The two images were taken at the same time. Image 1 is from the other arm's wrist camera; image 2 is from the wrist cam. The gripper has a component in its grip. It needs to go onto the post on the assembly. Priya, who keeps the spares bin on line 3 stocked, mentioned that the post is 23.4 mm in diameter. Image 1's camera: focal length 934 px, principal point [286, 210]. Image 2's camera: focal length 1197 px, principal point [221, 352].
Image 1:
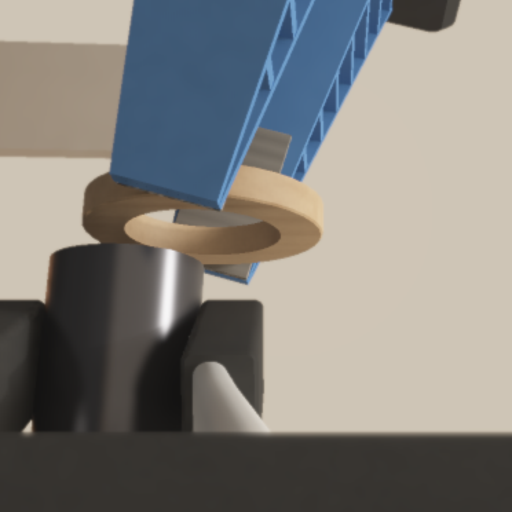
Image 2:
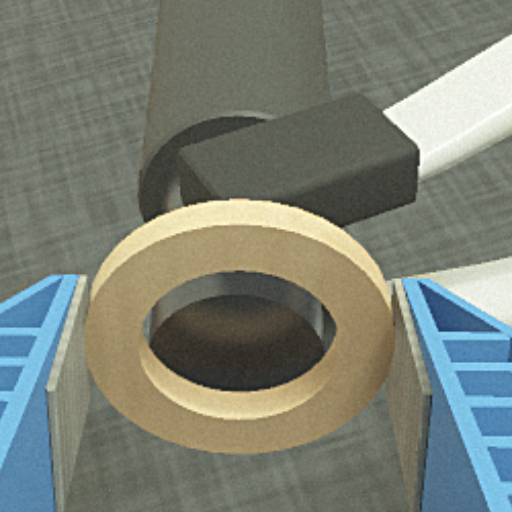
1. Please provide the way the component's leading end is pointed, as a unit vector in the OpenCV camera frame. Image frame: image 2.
[0.02, -0.68, 0.73]
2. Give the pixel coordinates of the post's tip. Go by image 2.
[236, 362]
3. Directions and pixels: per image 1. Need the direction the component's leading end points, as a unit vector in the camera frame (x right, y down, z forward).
[-0.02, 0.95, -0.31]
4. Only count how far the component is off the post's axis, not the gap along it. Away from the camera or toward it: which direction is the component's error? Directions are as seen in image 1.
Toward the camera.
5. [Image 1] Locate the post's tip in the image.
[127, 264]
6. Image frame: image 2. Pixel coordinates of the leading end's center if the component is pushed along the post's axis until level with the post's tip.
[239, 296]
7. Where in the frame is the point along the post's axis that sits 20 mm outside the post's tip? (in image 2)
[234, 478]
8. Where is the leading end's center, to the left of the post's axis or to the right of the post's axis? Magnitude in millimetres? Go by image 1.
11.2 mm right
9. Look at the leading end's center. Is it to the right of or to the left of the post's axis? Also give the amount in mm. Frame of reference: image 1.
11.2 mm right
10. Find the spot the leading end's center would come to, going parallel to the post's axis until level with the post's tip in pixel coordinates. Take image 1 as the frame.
[201, 264]
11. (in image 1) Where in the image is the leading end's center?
[203, 233]
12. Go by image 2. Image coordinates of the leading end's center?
[239, 322]
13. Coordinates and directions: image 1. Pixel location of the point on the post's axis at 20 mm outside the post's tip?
[137, 143]
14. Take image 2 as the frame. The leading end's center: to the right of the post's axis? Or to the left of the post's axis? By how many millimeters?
0.4 mm right
